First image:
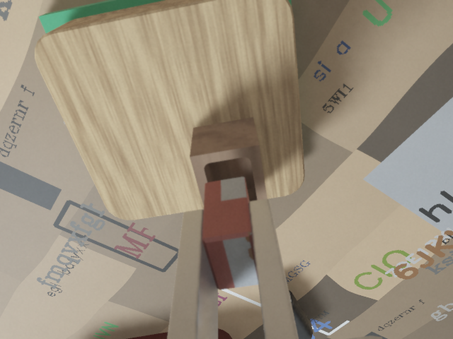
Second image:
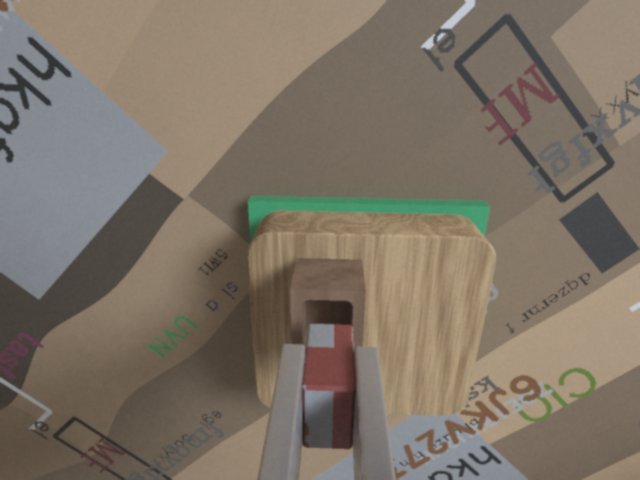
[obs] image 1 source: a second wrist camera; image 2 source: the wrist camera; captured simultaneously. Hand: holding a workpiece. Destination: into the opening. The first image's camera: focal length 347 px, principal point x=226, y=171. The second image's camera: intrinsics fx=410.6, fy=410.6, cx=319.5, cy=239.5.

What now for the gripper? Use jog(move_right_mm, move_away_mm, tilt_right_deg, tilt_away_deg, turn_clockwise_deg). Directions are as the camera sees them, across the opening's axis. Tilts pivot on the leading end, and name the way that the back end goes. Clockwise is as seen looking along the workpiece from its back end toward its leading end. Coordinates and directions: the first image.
jog(0.9, 0.4, 0, 0, 0)

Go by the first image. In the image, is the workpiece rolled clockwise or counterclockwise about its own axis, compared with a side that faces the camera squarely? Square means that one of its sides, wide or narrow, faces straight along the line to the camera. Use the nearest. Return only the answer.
Counterclockwise
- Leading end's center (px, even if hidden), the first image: x=230, y=203
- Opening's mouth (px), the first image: x=232, y=188
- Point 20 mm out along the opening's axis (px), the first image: x=235, y=232
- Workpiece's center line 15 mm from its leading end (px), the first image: x=231, y=239
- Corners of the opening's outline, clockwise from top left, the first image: x=202, y=164, x=249, y=156, x=259, y=210, x=216, y=217
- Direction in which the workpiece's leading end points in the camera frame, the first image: [-0.02, -0.55, 0.83]
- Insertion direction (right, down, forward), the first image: [-0.02, -0.55, 0.83]
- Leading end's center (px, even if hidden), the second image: x=329, y=351
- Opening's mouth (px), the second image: x=327, y=331
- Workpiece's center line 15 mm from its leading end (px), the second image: x=328, y=391
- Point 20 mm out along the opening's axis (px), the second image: x=325, y=381
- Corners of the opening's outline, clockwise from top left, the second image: x=301, y=299, x=353, y=300, x=350, y=362, x=302, y=360
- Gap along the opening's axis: 8 mm
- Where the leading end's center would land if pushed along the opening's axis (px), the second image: x=330, y=333
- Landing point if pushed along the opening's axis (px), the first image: x=229, y=187
